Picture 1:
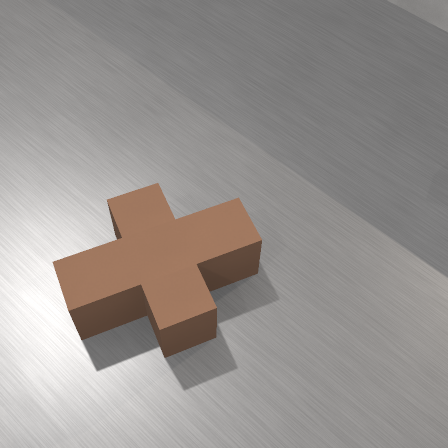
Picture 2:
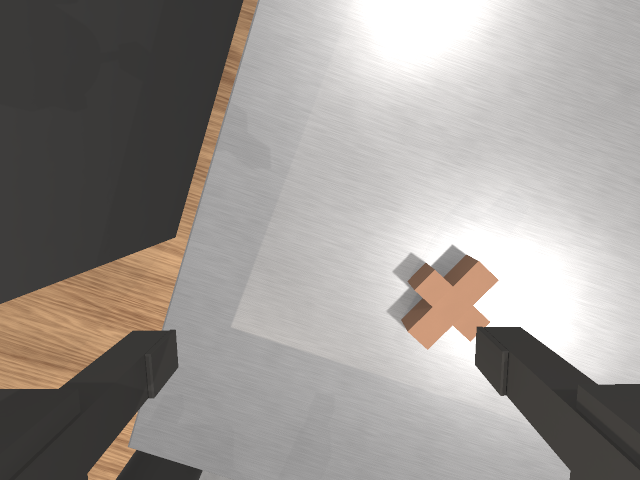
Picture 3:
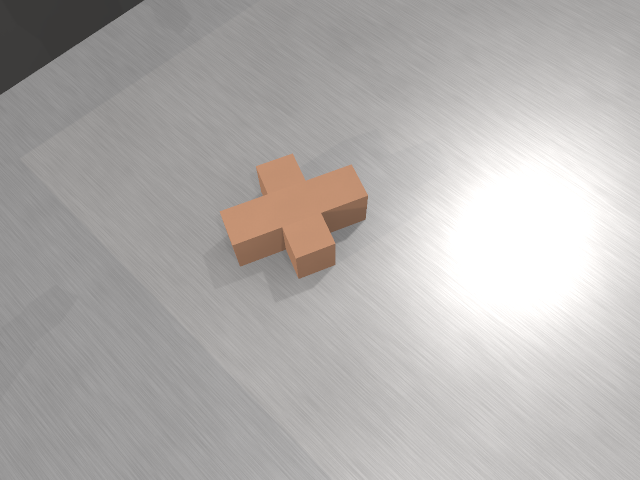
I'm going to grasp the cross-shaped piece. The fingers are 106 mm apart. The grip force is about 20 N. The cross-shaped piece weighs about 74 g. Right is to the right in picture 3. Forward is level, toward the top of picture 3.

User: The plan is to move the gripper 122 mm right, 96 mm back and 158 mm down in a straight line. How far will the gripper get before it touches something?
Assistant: All the way
